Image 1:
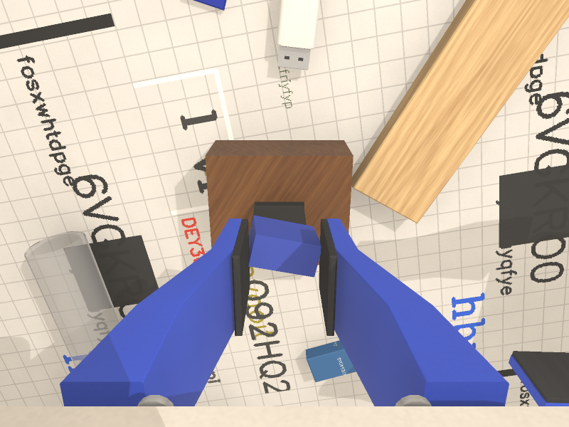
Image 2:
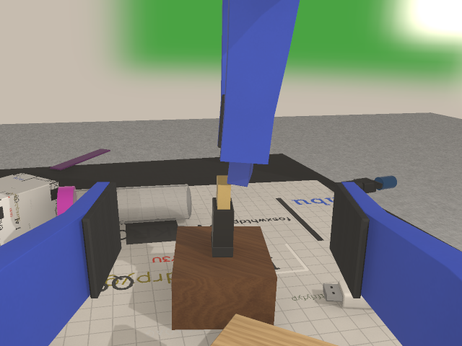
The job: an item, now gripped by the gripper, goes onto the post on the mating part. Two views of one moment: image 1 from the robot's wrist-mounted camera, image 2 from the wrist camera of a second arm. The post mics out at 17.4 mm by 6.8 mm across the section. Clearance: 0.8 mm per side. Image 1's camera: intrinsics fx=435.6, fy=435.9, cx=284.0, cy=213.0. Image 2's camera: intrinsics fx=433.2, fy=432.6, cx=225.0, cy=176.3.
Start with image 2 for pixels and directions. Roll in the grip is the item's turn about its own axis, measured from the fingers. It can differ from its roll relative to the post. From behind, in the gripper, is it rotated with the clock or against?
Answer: with

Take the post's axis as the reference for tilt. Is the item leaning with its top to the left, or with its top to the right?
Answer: Top to the right

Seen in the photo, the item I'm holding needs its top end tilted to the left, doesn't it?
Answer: Yes

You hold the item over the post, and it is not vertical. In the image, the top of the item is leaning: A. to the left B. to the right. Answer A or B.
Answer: B

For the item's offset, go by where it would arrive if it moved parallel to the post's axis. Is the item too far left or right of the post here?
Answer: right

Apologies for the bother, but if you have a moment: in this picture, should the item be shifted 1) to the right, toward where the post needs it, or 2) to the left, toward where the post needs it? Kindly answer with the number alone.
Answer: 2

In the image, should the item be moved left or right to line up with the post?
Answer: Left

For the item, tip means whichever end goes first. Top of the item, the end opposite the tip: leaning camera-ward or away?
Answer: Camera-ward

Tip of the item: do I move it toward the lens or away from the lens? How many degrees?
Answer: Toward the lens, 5°

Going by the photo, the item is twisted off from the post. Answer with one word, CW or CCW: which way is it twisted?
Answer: CW

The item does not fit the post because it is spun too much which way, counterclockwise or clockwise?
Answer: clockwise

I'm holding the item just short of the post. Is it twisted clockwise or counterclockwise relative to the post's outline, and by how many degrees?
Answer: Clockwise, 13 degrees.
